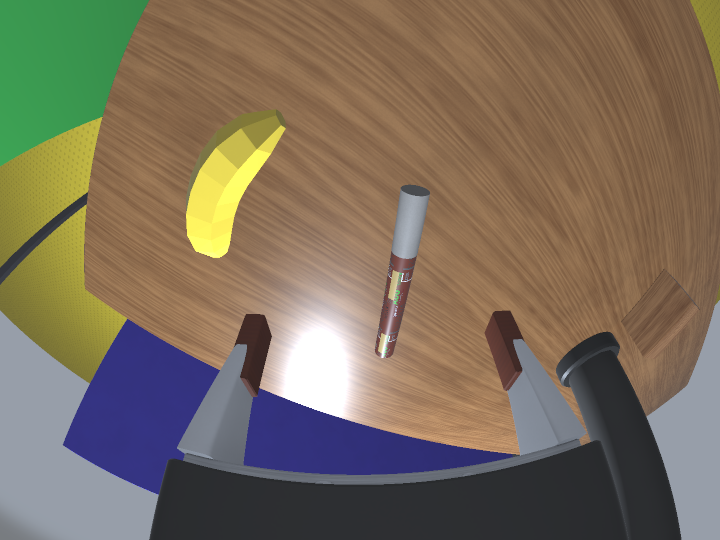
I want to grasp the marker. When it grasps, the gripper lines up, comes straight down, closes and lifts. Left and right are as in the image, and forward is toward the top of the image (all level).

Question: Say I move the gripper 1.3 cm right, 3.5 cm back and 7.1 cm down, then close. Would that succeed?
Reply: Yes
